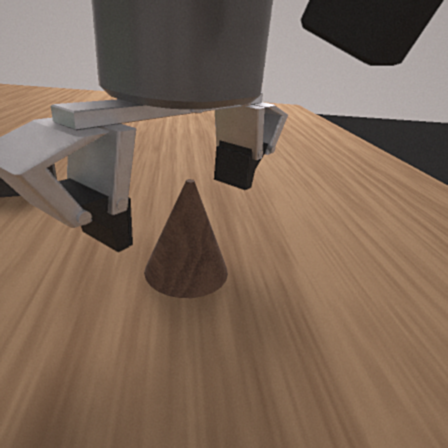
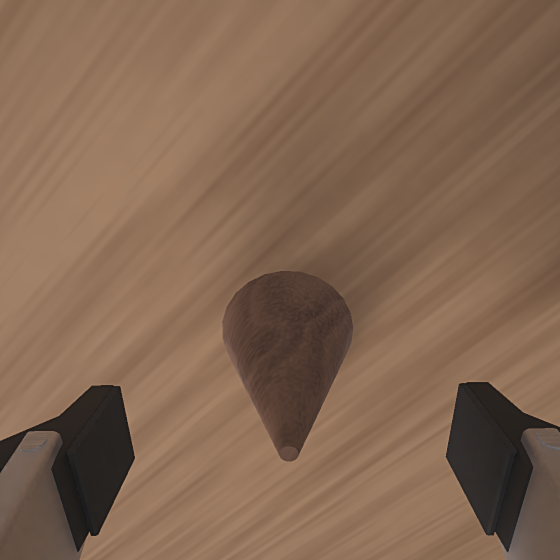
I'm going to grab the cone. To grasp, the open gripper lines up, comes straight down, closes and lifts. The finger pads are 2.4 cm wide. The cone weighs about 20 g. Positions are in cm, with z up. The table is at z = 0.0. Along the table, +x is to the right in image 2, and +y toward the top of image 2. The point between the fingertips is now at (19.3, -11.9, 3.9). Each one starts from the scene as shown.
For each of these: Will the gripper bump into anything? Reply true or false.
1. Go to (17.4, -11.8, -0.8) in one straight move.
true
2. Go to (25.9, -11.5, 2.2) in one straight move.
true
